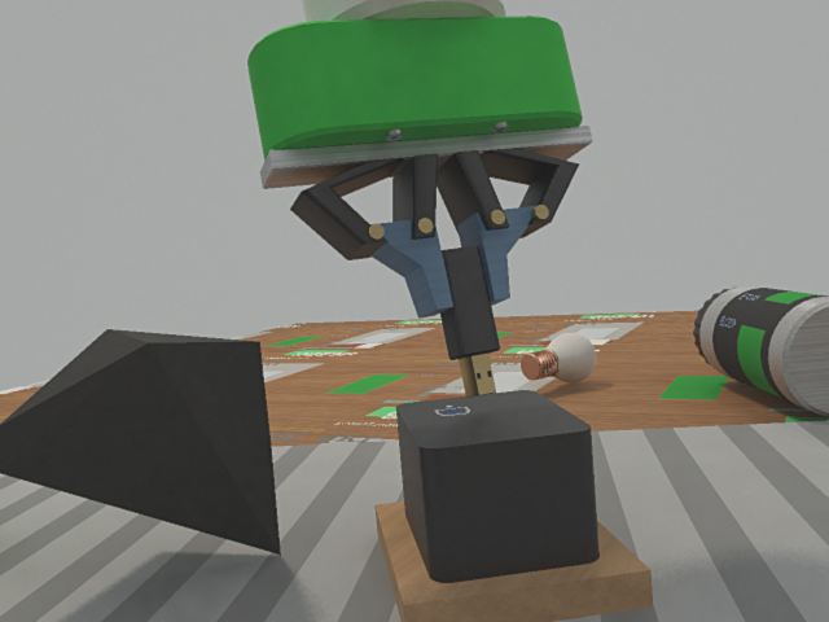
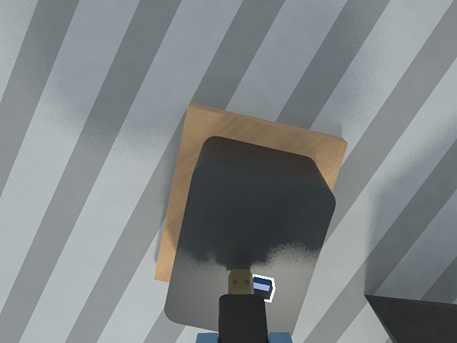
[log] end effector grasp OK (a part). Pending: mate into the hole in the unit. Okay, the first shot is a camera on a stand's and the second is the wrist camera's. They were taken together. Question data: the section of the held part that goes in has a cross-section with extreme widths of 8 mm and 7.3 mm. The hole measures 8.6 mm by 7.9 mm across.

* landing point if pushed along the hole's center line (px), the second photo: (240, 268)
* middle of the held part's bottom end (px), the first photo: (483, 395)
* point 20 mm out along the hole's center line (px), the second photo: (263, 327)
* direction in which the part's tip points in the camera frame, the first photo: [0.19, 0.97, -0.12]
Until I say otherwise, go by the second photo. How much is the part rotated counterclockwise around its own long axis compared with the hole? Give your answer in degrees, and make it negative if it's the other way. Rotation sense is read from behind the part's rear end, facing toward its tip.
13
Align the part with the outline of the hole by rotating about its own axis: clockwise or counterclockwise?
clockwise
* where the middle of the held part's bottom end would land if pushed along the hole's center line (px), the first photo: (484, 412)
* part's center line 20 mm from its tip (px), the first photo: (469, 329)
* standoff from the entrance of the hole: 5.3 mm
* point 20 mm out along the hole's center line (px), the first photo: (448, 346)
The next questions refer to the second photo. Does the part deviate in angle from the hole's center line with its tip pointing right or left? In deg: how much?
left, 1 degree
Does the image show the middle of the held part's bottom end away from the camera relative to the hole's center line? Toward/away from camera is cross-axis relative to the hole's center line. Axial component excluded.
no
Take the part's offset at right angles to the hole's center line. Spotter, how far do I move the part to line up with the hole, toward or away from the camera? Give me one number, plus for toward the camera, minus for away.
-7.9 mm
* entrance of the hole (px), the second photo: (260, 287)
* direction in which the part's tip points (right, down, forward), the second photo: [0.00, -0.52, 0.85]
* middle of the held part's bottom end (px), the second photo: (240, 277)
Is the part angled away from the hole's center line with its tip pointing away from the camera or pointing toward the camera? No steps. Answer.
toward
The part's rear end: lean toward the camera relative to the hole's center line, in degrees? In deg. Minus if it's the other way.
-13
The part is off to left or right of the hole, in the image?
Left
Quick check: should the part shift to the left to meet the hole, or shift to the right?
It should shift to the right.
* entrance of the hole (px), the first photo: (453, 411)
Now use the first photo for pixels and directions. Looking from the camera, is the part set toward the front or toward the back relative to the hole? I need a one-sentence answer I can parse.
It is set toward the front.
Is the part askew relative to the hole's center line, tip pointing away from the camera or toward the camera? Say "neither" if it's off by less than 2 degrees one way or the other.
toward
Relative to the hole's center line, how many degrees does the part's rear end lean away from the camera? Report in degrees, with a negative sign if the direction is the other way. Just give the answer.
11
